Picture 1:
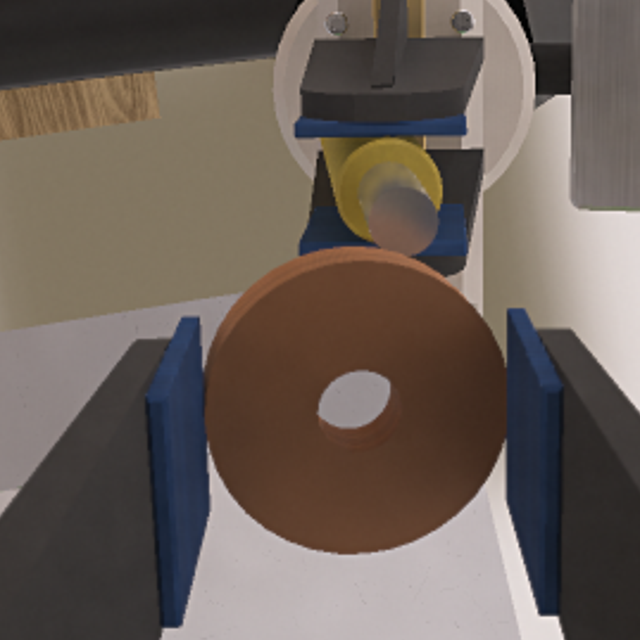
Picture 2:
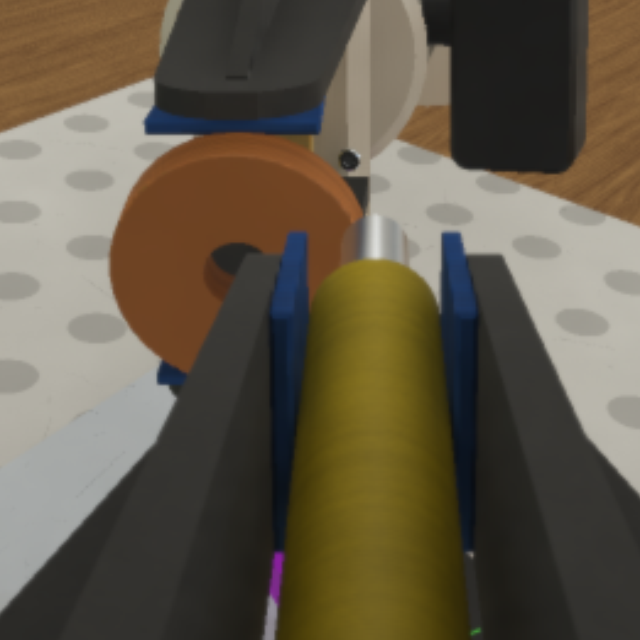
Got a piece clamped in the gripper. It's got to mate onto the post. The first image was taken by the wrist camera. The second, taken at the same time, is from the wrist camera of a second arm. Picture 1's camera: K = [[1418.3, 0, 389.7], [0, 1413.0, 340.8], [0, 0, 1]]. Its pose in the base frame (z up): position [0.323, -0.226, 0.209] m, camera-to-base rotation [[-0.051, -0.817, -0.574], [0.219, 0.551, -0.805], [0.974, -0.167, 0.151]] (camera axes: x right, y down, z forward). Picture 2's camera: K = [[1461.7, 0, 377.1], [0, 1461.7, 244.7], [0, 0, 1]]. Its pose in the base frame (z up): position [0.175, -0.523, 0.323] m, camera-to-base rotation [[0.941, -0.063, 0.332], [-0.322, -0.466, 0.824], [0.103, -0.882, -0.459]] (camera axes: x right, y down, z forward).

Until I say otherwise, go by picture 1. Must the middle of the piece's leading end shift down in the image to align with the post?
no
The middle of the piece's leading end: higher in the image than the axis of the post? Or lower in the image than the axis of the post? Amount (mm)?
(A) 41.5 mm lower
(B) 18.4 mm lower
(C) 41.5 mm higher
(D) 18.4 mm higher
B
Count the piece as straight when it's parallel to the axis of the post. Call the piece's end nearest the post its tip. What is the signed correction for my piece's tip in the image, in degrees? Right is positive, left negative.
5°
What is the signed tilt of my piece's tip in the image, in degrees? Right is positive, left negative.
-5°
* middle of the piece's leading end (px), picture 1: (350, 390)
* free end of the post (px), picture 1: (403, 222)
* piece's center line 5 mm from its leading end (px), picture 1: (356, 402)
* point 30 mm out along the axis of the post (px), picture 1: (429, 276)
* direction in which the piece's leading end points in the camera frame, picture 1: [-0.16, -0.26, 0.95]
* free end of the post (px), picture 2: (374, 246)
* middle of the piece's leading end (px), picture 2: (238, 274)
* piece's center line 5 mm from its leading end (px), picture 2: (241, 257)
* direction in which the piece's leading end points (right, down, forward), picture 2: [0.00, 0.44, -0.90]
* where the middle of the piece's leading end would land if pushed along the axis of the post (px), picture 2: (232, 300)
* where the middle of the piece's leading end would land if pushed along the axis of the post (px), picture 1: (346, 368)
